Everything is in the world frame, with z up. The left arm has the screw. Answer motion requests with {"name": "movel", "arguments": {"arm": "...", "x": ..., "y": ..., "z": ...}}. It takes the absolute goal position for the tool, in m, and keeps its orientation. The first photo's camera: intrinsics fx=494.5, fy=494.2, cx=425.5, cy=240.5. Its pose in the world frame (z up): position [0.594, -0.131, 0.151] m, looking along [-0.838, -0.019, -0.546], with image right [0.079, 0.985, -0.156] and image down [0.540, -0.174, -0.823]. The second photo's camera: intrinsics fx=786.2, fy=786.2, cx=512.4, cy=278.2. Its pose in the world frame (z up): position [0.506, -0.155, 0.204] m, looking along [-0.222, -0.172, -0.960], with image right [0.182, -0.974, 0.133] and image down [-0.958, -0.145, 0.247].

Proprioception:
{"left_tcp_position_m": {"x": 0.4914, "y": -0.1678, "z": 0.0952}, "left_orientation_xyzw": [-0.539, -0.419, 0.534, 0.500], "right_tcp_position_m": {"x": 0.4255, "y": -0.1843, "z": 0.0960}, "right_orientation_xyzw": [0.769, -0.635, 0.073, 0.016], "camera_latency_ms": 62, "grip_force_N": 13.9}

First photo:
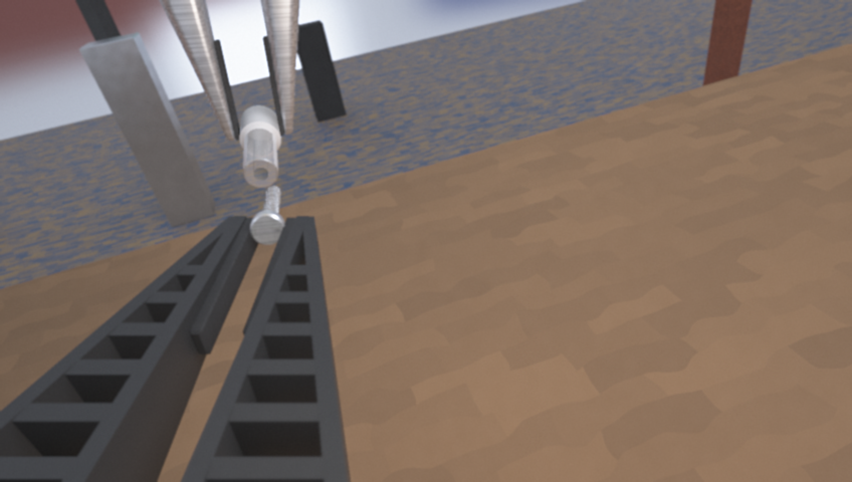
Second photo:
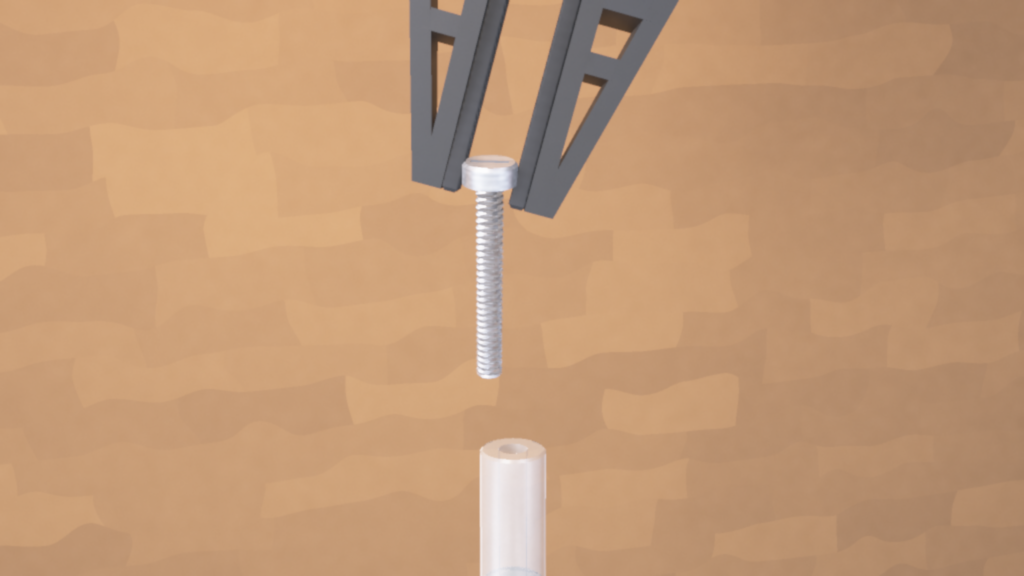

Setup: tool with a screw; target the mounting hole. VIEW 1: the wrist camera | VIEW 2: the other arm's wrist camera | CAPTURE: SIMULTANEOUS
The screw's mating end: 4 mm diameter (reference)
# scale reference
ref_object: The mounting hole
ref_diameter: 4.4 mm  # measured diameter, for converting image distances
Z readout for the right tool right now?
0.0960 m
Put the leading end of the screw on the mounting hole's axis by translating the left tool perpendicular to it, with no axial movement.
{"name": "movel", "arguments": {"arm": "left", "x": 0.4920, "y": -0.1713, "z": 0.0956}}
